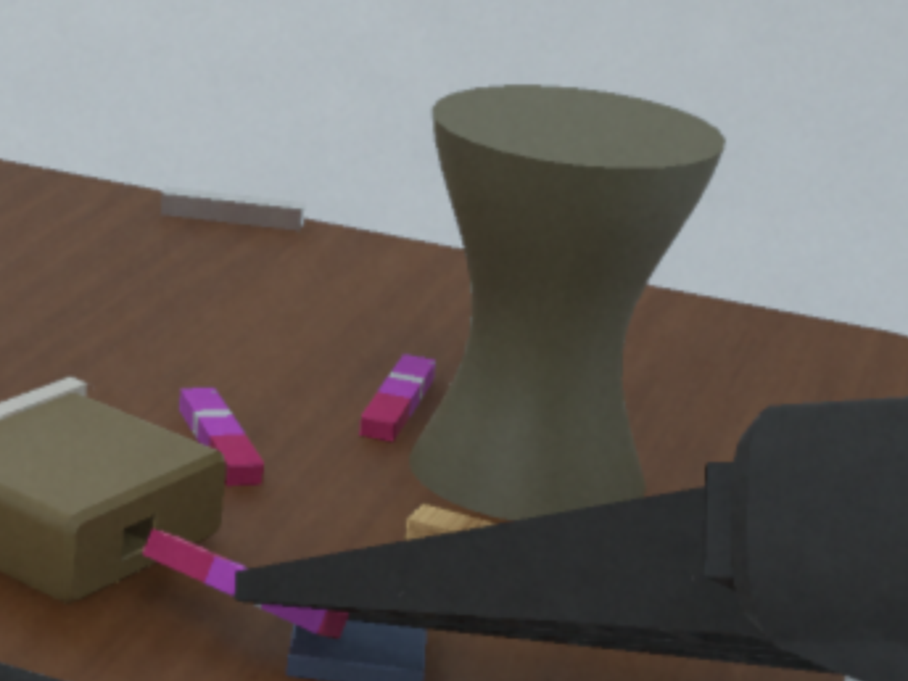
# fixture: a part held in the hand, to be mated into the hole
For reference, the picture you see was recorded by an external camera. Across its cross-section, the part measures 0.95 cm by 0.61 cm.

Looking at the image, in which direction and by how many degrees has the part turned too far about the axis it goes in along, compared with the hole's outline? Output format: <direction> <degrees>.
clockwise 30
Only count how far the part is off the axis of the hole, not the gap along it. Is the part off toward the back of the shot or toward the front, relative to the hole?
Toward the front
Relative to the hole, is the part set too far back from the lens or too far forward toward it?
Too far forward toward the lens, 4 mm.
